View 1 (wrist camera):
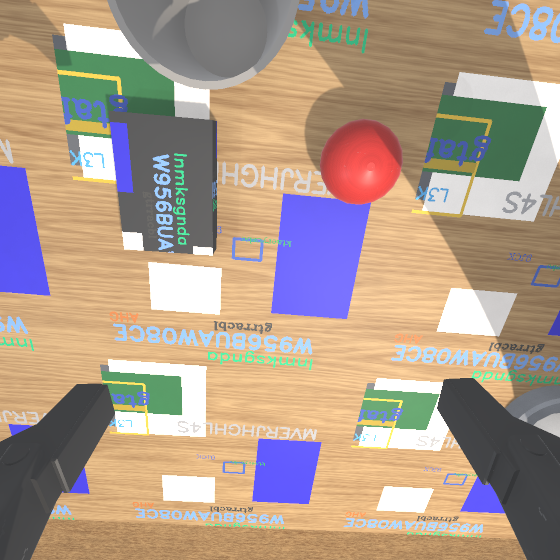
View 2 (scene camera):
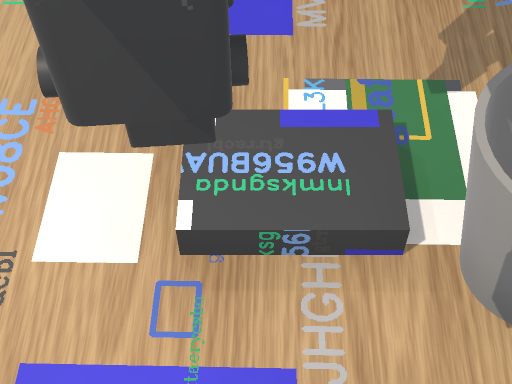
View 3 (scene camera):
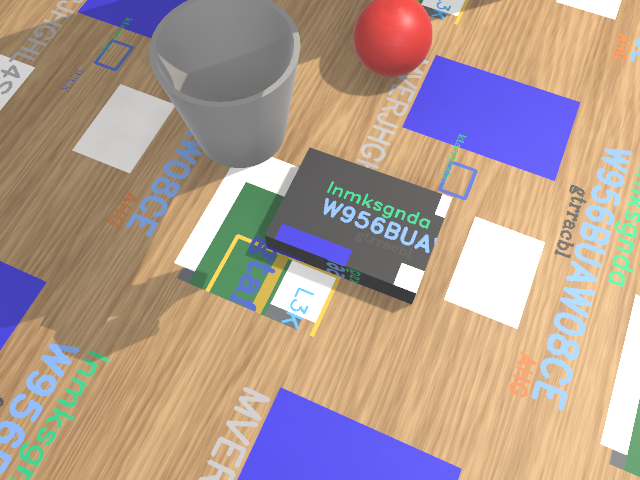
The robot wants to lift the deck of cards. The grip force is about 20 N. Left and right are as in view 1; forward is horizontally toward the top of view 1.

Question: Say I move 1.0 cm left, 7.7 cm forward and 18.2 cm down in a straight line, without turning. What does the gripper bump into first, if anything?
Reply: The ball
